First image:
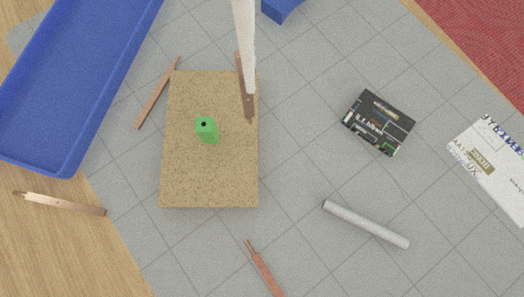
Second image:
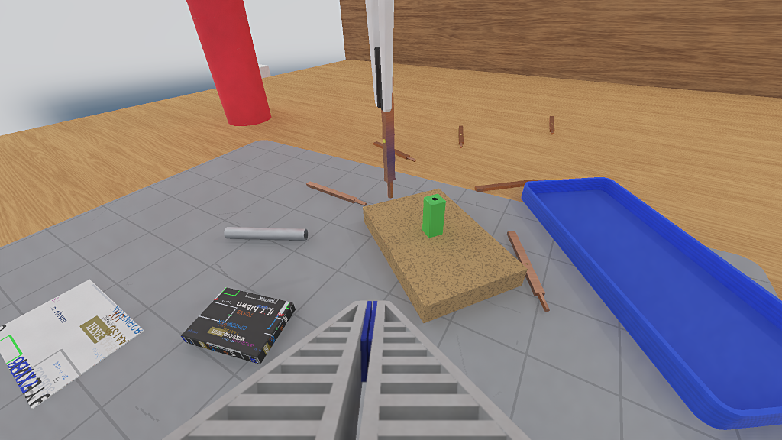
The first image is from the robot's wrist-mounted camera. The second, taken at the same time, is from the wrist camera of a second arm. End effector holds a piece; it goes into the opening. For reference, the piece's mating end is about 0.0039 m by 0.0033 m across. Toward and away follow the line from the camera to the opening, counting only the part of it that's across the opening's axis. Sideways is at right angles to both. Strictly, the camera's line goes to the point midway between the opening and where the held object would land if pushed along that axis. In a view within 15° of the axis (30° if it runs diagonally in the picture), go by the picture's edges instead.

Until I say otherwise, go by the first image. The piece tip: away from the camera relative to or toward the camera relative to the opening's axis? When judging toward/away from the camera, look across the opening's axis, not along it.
toward

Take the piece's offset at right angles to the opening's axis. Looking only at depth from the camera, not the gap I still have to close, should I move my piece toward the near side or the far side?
Toward the far side.

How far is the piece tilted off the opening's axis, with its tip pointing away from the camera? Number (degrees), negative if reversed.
0

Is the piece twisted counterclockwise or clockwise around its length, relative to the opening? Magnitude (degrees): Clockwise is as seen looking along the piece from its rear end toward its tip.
Unclear from this view: somewhere between 5 deg counterclockwise and 52 deg counterclockwise. A closer look or another angle would help.

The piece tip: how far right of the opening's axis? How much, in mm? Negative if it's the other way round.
31.4

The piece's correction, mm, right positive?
-31.4 mm
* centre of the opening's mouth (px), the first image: (203, 124)
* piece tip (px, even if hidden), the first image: (250, 122)
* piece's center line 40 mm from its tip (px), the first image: (247, 97)
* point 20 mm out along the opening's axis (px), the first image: (197, 113)
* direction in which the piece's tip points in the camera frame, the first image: [0.00, 0.27, 0.96]
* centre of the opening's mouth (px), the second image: (434, 199)
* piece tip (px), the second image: (390, 197)
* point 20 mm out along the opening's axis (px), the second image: (436, 174)
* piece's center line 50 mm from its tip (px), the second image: (388, 124)
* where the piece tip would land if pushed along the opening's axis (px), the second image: (390, 208)
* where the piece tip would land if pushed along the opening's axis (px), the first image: (250, 126)

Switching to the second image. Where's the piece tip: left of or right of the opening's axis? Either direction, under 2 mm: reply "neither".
left

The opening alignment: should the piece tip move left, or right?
right

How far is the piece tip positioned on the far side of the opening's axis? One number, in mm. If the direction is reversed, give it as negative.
-13.5

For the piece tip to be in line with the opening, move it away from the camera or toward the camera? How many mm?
away, 13.5 mm
